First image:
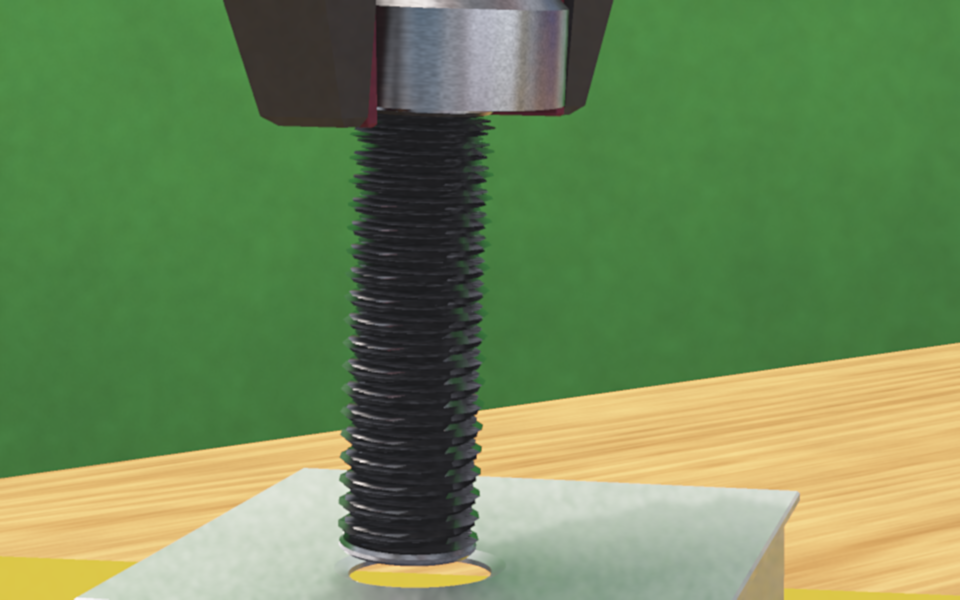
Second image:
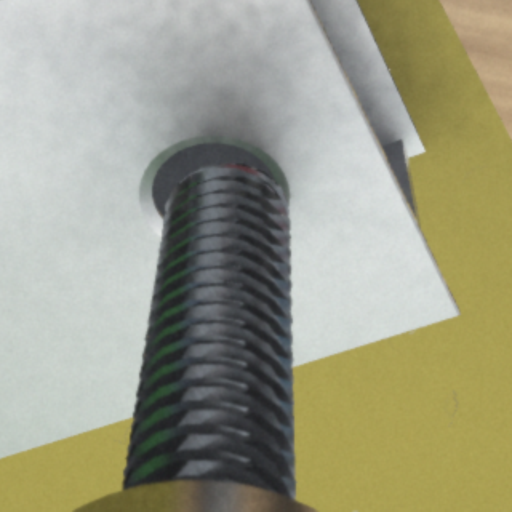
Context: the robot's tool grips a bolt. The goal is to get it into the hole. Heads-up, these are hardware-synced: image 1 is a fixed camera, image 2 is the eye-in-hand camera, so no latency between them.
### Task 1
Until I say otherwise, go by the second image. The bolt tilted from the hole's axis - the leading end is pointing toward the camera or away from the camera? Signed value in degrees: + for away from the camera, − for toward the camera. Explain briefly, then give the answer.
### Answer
Leading end at [228, 211]
30 mm back along its center line: [217, 361]
If it were straight, that would be at [218, 371]
The difference has a component of 10.3 px toward the camera
At about 5.57 px/mm, that's 10.3 / 5.57 = 1.8 mm
Its back end leans asin(1.8 / 30) = 3° that way, so its leading end points away from the camera
Final answer: 3
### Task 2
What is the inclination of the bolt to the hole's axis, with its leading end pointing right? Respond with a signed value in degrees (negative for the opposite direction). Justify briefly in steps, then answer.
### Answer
Leading end at [228, 211]
30 mm back along its center line: [217, 361]
If it were straight, that would be at [218, 371]
The difference has a component of 1.3 px left
At about 7.72 px/mm, that's 1.3 / 7.72 = 0.2 mm
Its back end leans asin(0.2 / 30) = 0° that way
Final answer: 0
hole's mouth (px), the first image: [419, 565]
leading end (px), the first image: [407, 548]
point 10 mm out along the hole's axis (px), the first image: [419, 496]
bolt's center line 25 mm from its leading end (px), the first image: [413, 372]
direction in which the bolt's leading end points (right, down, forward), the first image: [-0.04, 0.99, 0.16]
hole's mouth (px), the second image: [214, 197]
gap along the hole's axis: 2.9 mm
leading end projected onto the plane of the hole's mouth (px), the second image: [229, 198]
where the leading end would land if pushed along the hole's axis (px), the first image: [407, 568]
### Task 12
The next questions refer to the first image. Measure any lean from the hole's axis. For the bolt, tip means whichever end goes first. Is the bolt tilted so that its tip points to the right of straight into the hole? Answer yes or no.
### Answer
no
